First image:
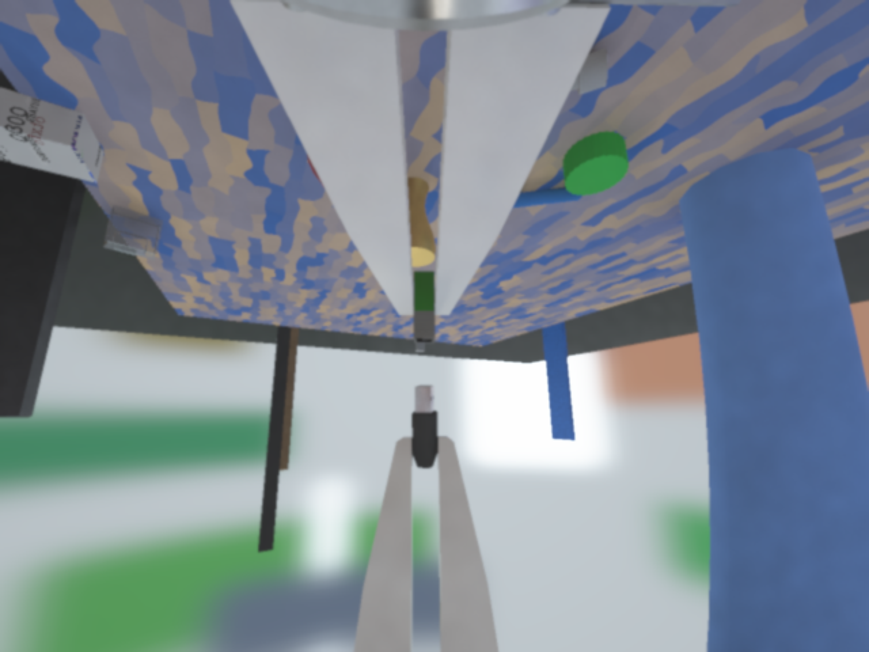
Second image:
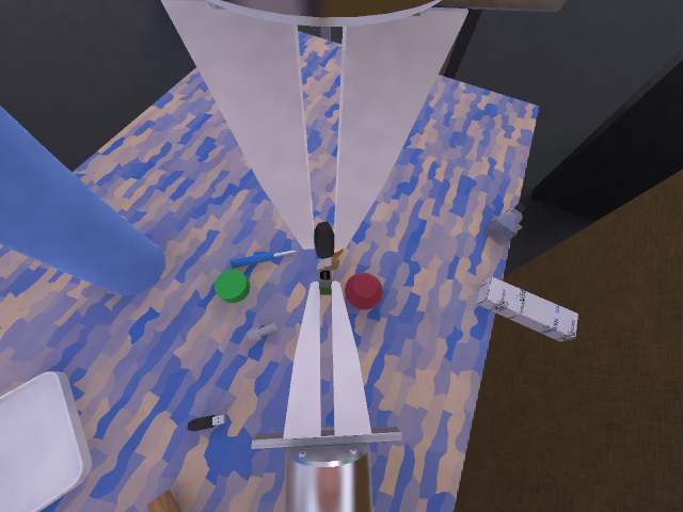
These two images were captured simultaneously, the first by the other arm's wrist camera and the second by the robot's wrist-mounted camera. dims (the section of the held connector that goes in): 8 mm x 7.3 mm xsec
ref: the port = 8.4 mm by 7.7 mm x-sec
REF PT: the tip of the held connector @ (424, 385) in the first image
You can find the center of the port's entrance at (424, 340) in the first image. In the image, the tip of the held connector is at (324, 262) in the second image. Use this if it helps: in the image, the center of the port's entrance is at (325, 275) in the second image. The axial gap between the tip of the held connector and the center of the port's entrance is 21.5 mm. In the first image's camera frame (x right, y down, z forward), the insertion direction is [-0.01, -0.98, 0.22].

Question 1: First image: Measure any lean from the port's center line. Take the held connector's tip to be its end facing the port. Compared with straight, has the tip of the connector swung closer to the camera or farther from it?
closer
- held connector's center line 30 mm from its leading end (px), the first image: (425, 450)
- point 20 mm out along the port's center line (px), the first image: (424, 382)
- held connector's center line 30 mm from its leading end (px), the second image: (324, 234)
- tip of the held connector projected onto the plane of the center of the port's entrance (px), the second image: (325, 273)
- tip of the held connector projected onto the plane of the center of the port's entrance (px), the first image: (424, 341)

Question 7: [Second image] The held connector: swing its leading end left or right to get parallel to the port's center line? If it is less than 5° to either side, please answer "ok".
ok
